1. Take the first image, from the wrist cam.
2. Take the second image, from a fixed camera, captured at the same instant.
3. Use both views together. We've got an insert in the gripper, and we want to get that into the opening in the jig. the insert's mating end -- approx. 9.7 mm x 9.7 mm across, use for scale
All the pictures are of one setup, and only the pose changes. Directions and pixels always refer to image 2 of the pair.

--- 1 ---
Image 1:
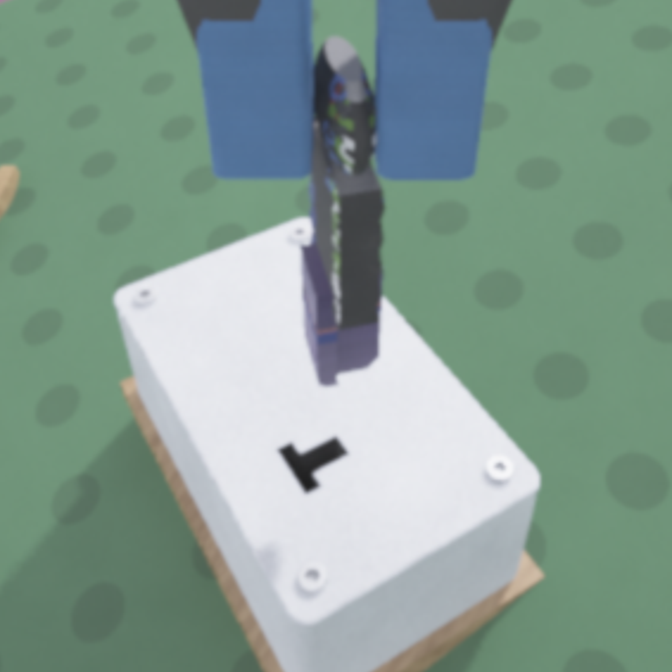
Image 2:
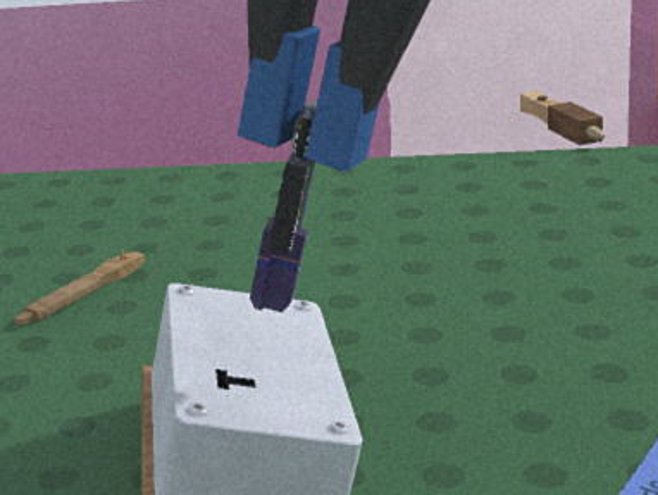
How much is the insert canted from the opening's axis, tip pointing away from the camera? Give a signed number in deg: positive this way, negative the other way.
1
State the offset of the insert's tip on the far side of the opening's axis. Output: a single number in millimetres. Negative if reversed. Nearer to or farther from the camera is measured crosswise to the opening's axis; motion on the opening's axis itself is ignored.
-0.7
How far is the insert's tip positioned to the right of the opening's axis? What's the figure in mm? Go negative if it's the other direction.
4.6
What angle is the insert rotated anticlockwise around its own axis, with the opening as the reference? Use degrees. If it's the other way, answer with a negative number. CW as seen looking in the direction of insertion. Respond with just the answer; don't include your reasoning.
-17
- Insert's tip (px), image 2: (270, 307)

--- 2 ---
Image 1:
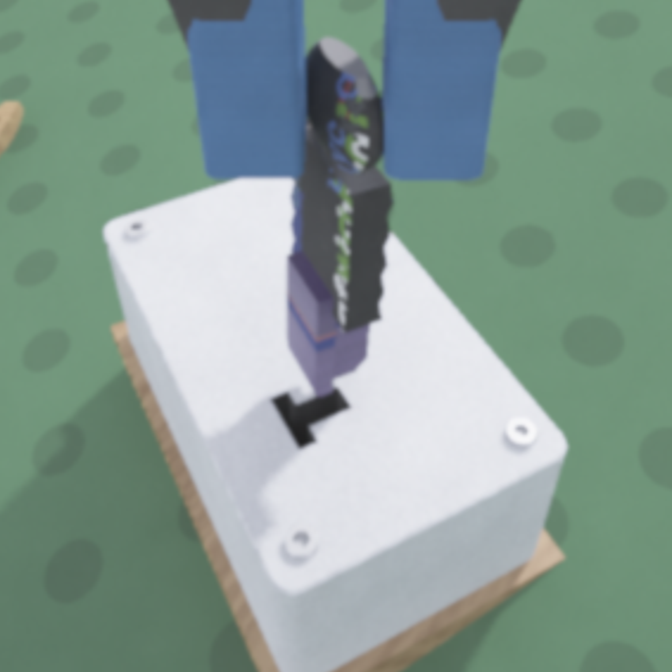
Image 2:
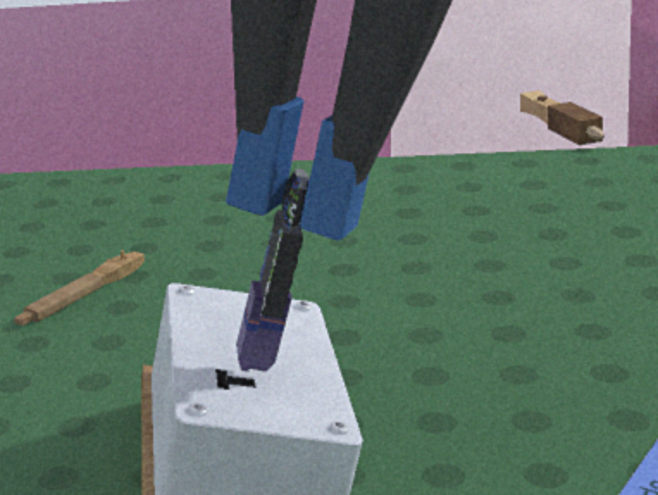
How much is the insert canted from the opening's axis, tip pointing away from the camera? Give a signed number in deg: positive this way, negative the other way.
-1
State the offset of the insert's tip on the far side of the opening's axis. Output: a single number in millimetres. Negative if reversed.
3.6
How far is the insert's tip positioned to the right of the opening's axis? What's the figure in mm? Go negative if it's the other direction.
3.5
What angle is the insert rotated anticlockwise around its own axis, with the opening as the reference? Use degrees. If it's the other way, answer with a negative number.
-2
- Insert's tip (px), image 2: (253, 367)

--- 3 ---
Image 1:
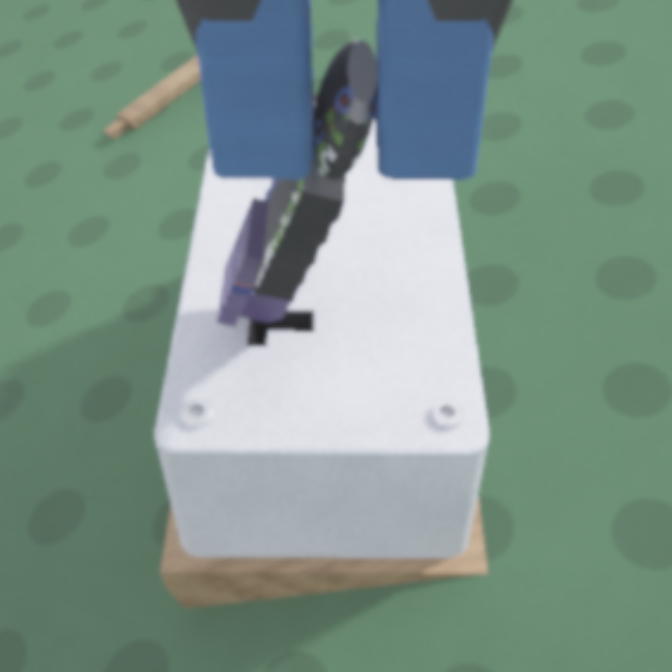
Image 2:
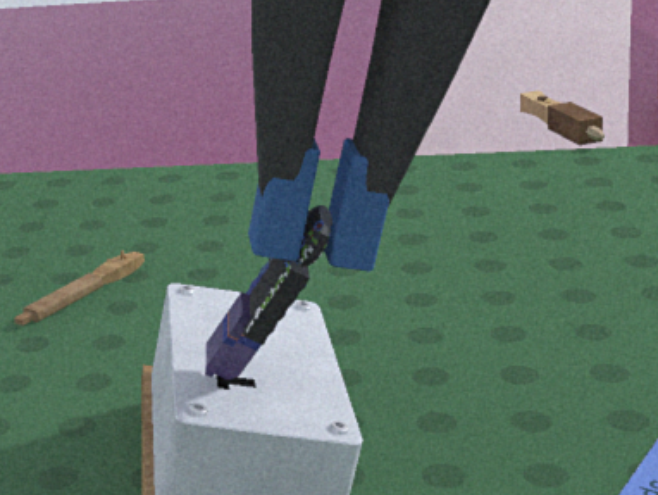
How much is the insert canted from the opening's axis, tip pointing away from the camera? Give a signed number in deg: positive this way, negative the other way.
8
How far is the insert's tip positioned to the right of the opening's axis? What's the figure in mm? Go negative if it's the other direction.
-5.2
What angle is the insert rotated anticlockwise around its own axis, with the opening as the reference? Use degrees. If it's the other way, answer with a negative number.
0
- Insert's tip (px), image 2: (216, 371)

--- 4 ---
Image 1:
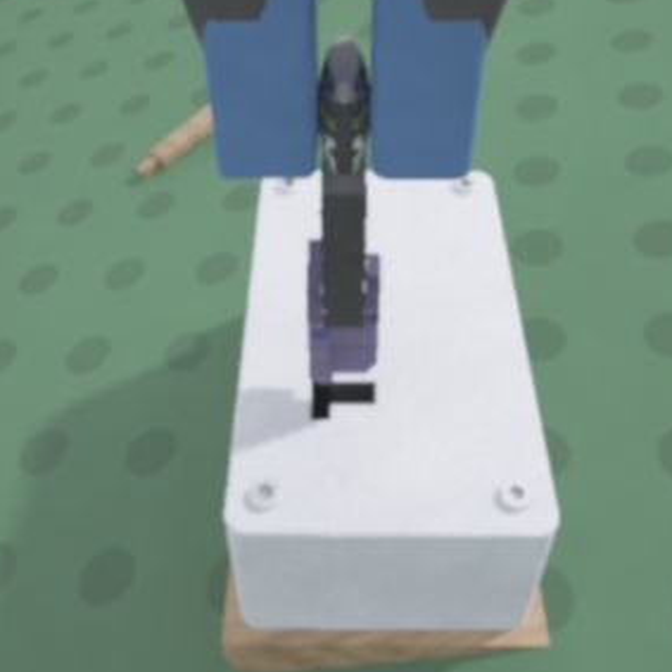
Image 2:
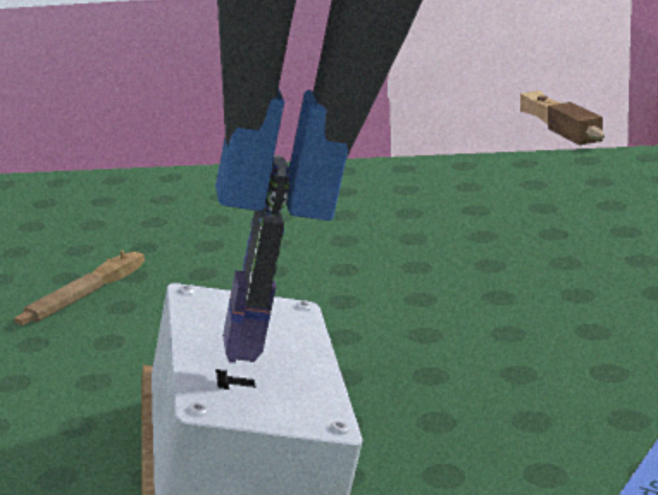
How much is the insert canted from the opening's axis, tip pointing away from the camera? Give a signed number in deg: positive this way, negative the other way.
0
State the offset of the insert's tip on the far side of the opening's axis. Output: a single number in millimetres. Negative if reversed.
0.0
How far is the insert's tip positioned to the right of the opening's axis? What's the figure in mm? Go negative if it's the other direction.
0.0
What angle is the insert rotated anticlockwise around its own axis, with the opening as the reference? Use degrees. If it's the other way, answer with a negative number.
0
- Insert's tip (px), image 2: (240, 357)

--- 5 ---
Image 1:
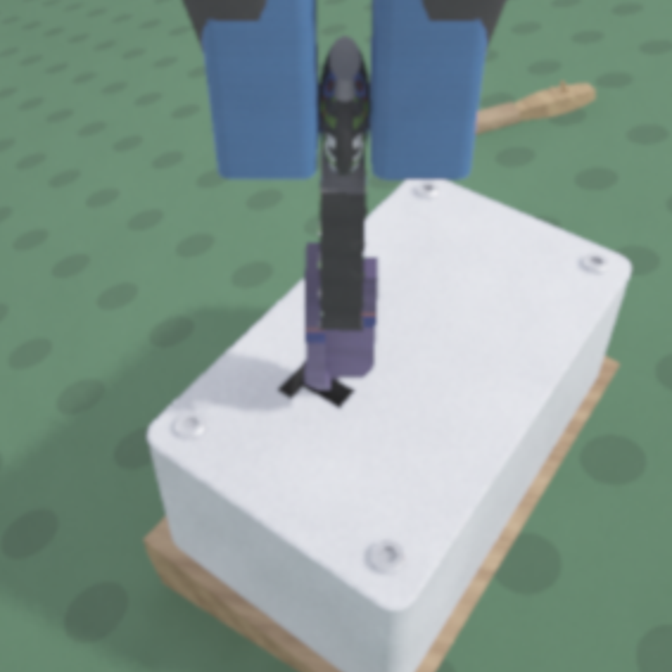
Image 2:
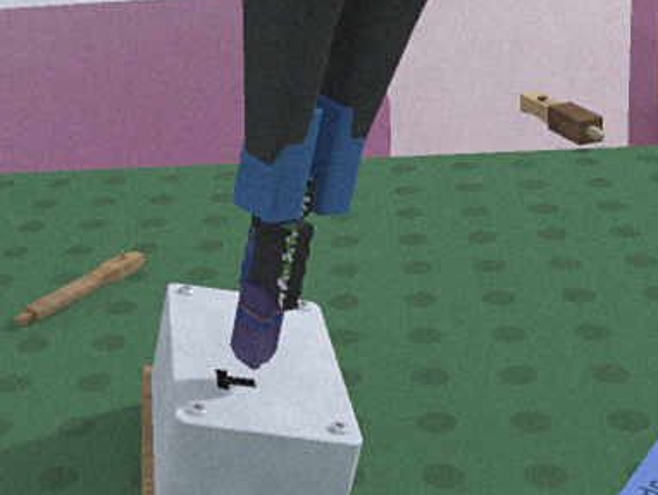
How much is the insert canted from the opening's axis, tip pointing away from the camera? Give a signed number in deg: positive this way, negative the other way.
-1
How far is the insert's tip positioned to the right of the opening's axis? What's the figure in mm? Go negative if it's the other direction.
3.6
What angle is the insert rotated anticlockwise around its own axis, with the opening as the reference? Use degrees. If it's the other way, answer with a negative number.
35
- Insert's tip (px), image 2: (254, 362)

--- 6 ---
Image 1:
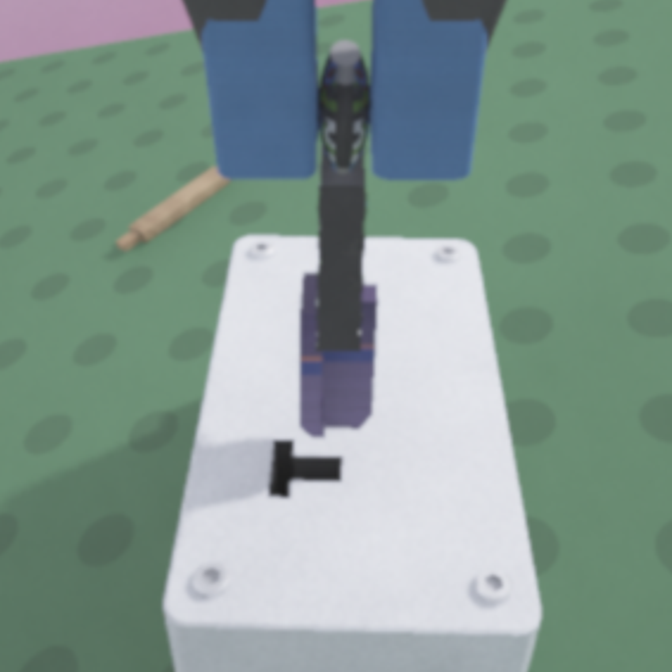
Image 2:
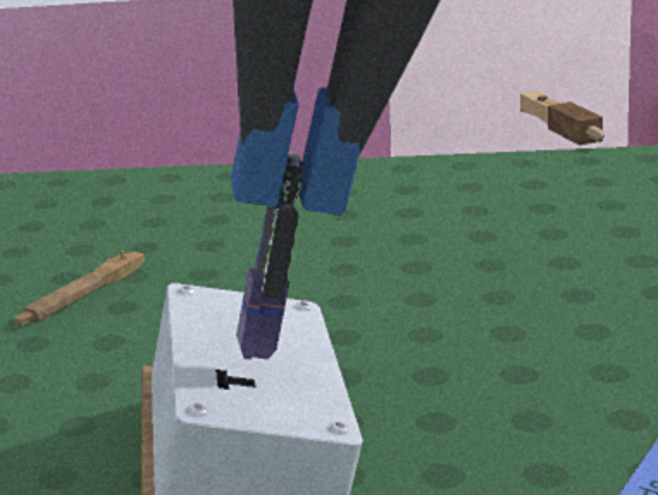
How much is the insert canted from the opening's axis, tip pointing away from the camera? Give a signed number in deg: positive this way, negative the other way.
-7
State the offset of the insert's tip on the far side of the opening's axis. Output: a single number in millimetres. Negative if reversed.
3.9
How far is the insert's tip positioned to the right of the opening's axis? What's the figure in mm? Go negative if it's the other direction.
3.4
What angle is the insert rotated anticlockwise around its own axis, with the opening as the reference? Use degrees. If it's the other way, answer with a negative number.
1
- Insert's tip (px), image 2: (254, 356)
